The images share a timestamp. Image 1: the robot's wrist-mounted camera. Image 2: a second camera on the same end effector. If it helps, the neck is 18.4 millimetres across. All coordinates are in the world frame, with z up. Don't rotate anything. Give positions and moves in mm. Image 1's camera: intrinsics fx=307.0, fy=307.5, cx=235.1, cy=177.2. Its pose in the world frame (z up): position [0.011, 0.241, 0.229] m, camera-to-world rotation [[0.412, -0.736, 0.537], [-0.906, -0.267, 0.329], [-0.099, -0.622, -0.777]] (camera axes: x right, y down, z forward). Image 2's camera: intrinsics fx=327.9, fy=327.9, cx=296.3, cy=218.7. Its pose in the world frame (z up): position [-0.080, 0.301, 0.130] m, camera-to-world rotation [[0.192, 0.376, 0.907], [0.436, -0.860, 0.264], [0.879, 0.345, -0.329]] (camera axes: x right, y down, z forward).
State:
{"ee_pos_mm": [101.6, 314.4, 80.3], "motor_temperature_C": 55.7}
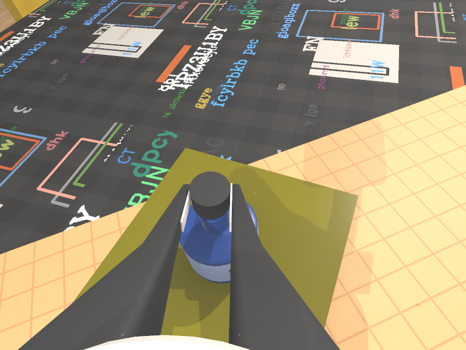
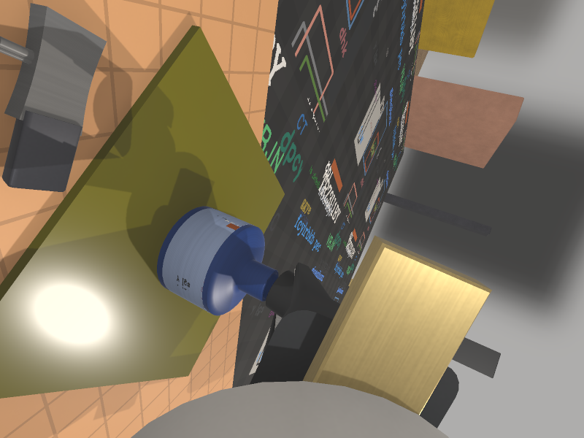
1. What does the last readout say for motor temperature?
55.7 C
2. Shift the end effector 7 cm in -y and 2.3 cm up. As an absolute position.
[101.6, 244.4, 103.3]
